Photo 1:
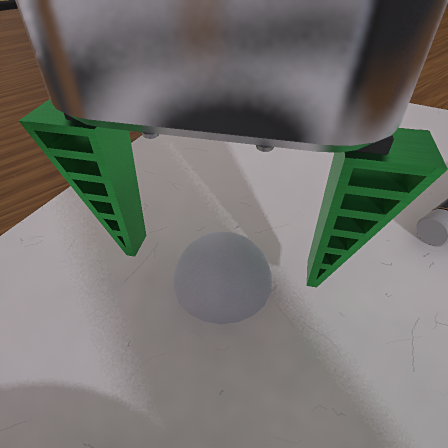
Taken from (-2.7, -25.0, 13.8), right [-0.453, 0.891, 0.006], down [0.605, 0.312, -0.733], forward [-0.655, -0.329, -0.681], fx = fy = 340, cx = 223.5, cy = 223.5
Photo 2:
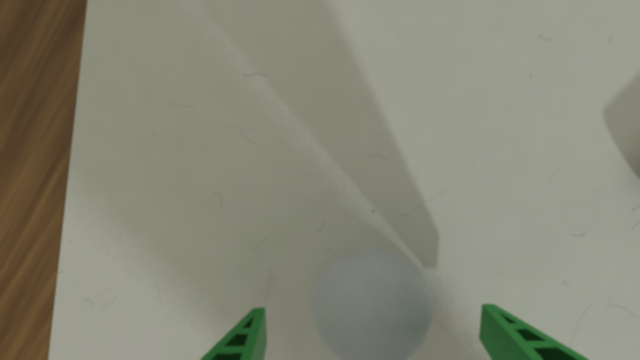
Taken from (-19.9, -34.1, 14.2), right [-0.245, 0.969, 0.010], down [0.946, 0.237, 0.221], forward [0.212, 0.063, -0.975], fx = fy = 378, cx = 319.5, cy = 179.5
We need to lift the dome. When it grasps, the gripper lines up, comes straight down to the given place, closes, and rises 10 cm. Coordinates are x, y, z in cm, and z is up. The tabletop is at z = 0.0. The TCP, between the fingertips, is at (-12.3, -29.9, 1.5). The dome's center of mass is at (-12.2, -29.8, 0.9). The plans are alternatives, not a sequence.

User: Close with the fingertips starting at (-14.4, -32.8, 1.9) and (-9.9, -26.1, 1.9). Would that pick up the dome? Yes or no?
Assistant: No

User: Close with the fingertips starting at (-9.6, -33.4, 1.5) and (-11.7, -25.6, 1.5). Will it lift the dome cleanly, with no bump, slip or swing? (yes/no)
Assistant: no

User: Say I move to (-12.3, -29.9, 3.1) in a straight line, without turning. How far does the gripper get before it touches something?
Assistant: All the way
